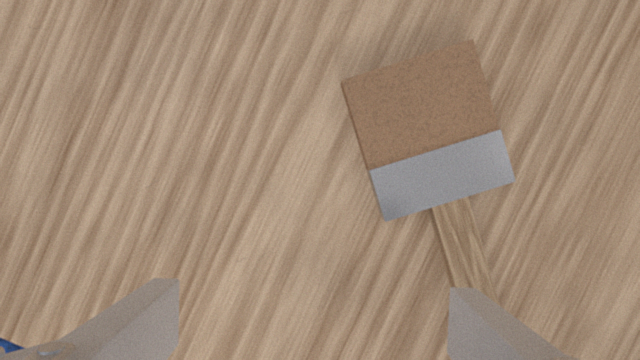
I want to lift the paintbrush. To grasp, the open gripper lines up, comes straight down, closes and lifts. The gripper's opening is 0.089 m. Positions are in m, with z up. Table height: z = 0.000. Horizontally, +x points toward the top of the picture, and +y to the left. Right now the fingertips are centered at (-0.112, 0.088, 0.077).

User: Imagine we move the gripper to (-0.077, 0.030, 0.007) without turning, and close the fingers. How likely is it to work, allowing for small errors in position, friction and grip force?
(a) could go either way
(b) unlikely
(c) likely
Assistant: c

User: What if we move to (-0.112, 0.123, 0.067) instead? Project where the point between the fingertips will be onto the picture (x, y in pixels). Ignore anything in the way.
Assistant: (213, 306)

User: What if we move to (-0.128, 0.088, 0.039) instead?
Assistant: (314, 321)

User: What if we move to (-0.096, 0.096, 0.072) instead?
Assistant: (290, 266)
